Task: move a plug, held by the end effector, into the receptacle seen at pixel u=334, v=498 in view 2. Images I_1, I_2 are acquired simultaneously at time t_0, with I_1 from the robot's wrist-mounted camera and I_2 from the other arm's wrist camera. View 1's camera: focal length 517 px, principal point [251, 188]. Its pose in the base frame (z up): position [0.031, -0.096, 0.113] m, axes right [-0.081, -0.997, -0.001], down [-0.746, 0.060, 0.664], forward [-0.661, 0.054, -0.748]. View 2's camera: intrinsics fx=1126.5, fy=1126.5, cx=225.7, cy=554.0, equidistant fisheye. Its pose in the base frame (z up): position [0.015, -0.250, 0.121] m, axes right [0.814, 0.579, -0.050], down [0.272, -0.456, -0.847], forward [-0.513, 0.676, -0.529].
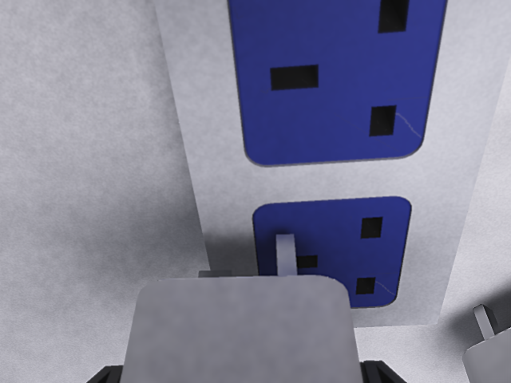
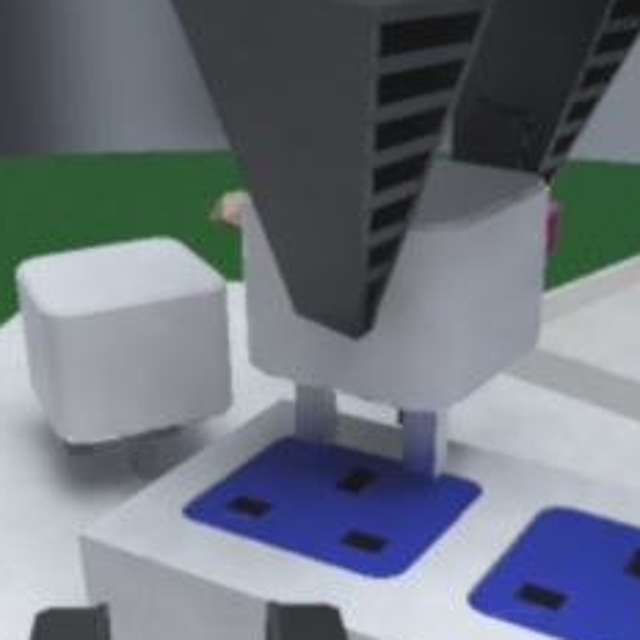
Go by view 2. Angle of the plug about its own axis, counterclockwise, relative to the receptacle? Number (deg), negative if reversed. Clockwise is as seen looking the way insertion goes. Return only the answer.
-2
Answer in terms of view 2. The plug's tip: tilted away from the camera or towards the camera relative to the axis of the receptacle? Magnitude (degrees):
0°
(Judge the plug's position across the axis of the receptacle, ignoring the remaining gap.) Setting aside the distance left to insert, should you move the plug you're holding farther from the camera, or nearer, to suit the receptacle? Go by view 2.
Nearer
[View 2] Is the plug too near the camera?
No
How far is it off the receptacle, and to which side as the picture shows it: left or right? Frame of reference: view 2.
11 mm to the right
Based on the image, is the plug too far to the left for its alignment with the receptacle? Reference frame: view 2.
No
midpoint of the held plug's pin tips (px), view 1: [246, 273]
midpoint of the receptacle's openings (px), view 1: [330, 260]
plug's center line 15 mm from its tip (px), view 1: [245, 325]
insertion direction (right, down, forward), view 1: [0.00, -0.66, 0.75]
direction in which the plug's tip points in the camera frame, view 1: [0.00, -0.66, 0.75]
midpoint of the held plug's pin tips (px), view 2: [396, 435]
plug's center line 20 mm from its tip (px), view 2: [398, 332]
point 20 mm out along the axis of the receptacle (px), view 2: [334, 390]
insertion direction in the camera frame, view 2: [0.05, 0.85, 0.53]
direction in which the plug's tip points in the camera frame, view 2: [0.05, 0.85, 0.53]
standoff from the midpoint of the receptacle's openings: 3 mm
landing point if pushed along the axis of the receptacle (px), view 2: [395, 451]
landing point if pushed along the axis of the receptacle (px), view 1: [246, 263]
